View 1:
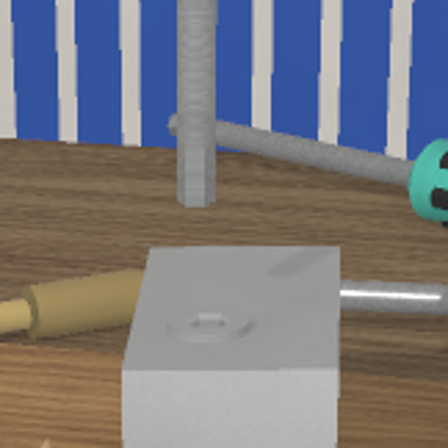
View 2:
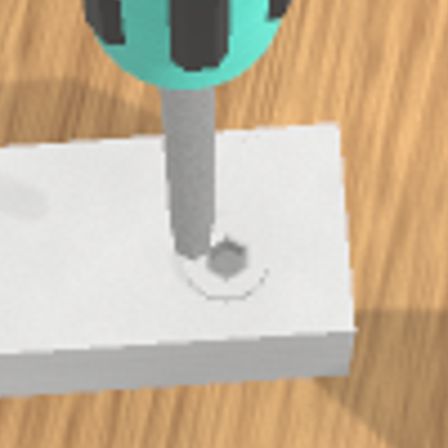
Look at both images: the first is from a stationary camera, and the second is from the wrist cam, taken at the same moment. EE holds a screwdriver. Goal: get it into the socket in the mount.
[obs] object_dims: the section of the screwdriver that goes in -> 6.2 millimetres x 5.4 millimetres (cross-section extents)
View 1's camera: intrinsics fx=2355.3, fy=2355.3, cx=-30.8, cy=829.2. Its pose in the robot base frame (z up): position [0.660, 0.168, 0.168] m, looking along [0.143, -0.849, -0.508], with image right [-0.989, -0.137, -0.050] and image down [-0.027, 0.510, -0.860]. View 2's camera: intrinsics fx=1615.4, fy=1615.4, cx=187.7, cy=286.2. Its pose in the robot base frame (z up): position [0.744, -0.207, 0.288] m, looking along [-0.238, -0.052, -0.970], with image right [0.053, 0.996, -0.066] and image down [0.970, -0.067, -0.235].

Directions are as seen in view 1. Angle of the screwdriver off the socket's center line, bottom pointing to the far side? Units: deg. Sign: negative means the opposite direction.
3
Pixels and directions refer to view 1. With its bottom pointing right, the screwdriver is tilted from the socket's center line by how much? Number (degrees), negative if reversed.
0
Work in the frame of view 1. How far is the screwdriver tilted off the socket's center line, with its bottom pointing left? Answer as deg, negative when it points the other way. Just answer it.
0
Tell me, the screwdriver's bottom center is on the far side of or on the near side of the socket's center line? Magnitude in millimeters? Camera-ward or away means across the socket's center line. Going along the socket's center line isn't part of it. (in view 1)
Far side, 4 mm
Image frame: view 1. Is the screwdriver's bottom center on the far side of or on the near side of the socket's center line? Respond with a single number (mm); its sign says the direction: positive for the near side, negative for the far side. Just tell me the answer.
-4
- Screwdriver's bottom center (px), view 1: [196, 203]
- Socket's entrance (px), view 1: [208, 320]
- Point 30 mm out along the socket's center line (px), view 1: [208, 138]
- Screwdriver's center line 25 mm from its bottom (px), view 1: [196, 48]
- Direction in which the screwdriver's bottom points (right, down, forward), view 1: [0.05, 0.83, 0.56]
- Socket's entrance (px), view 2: [226, 256]
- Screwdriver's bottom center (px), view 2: [192, 241]
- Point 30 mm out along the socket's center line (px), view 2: [217, 202]
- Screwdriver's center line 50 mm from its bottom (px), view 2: [189, 127]
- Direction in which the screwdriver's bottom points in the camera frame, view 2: [0.01, 0.24, 0.97]
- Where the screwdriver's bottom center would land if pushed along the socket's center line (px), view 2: [200, 272]
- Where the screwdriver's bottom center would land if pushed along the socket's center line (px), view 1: [196, 312]
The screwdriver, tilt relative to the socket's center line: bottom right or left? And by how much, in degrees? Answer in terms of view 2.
Left, 3°
